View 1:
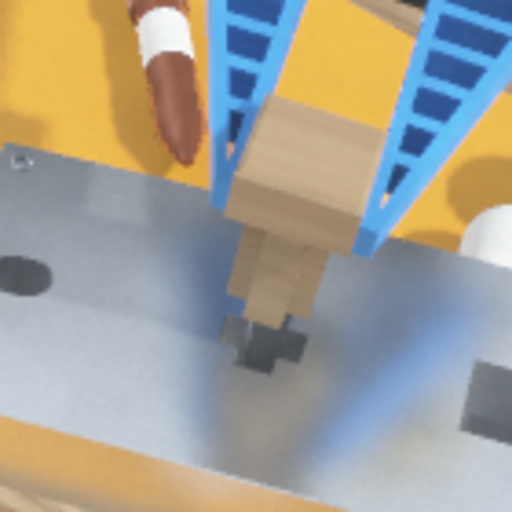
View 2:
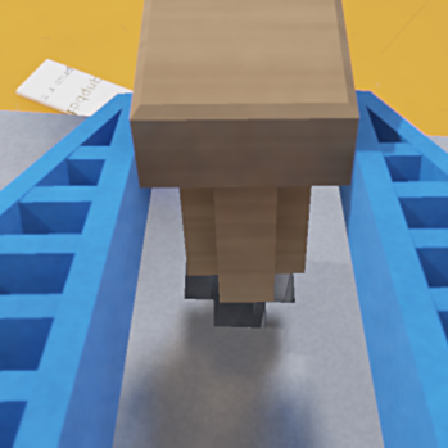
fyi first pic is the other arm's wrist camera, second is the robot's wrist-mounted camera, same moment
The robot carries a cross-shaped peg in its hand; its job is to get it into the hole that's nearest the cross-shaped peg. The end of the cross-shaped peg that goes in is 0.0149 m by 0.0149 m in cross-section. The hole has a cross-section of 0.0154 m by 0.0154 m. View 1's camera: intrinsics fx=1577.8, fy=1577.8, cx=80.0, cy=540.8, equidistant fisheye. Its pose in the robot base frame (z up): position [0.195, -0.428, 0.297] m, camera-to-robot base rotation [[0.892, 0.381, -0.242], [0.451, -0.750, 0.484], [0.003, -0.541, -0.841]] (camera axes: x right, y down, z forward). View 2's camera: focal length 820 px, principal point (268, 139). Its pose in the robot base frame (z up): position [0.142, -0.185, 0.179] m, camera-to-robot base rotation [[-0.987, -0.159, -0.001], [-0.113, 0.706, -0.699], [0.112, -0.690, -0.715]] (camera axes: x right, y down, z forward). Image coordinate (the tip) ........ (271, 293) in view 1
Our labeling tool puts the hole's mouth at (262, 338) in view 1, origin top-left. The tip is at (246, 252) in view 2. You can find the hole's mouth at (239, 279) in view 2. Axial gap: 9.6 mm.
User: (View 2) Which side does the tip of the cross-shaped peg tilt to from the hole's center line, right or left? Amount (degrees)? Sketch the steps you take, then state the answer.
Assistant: Tip at (246, 252)
30 mm back along its center line: (244, 81)
If it were straight, that would be at (272, 82)
The difference has a component of 28.3 px left
At about 9.62 px/mm, that's 28.3 / 9.62 = 2.9 mm
Its rear end leans asin(2.9 / 30) = 6° that way, so its tip points right
=> right, 6 degrees
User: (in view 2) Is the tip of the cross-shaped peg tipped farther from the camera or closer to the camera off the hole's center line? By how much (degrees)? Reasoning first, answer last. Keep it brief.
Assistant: If it were straight, the cross-shaped peg would be seen about 36° from end-on
It's seen about 36° from end-on
Its rear end leans 36 - 36 = 0°
=> 0 degrees
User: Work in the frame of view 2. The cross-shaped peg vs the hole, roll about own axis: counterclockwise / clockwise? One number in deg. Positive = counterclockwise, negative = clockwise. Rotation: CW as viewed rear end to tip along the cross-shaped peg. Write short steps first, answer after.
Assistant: Across its tip, its midline runs from (188, 253) to (303, 252)
Matched to the hole, that would run from (188, 253) to (303, 252)
So it's rolled about 0°
=> 0
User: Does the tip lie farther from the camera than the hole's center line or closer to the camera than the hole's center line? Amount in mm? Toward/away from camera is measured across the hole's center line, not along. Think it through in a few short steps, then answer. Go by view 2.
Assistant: View 2: tip at (246, 252), hole at (239, 279)
View 1: tip at (271, 293), hole at (262, 338)
Let g be the gap along the axis, d the offset away from view 2's camera, and s the offset to the right in view 2
s ≈ 0.3 mm
In view 2 it looks 3.5 mm out along the axis: 0.57 g + 0.82 d = 3.5
In view 1 it looks 8.1 mm out along the axis: 0.65 g - 0.73 d + 0.21 s = 8.1
Solving: g = 9.6 mm, d = -2.4 mm
=> closer, 2.4 mm
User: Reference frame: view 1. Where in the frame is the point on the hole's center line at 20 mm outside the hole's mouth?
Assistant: (273, 262)
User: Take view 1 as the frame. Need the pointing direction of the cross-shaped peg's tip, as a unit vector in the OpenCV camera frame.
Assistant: [-0.10, 0.51, 0.85]
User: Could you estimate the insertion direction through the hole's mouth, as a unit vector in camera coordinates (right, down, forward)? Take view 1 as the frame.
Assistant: [0.00, 0.54, 0.84]
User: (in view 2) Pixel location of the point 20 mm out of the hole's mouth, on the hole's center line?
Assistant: (254, 186)
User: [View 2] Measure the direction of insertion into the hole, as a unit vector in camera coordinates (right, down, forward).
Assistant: [-0.11, 0.69, 0.71]
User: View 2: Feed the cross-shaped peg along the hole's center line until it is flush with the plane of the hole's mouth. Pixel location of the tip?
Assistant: (239, 293)
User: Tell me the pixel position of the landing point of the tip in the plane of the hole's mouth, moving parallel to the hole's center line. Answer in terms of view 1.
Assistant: (266, 328)
